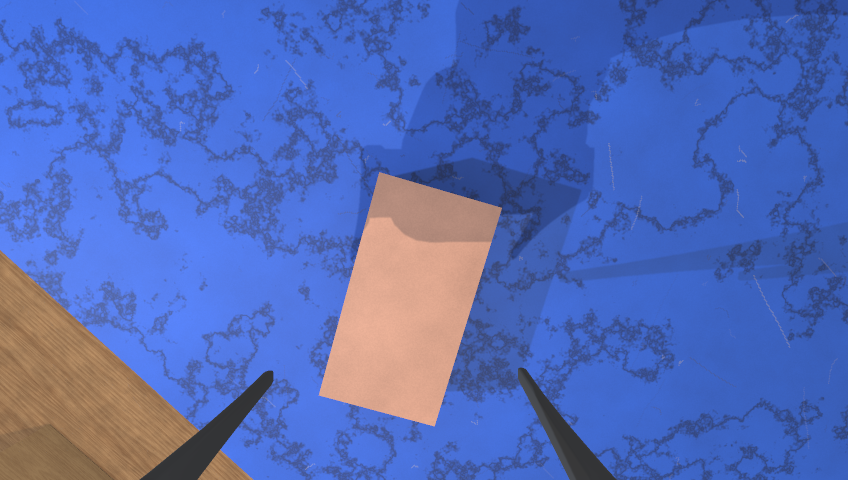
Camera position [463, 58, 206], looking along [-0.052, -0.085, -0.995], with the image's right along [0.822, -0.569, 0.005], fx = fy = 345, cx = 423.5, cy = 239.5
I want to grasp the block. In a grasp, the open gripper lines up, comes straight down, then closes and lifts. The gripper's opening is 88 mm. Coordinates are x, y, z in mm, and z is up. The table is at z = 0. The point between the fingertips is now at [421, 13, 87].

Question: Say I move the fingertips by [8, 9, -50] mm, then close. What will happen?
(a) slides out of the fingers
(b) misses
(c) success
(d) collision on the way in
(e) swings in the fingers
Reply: b

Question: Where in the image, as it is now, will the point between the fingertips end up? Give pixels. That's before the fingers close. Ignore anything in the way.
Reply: [405, 304]

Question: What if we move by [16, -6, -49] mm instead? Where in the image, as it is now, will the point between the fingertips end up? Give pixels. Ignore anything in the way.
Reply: [436, 317]

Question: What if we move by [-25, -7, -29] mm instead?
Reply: [364, 384]

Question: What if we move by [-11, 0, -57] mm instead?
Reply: [387, 333]
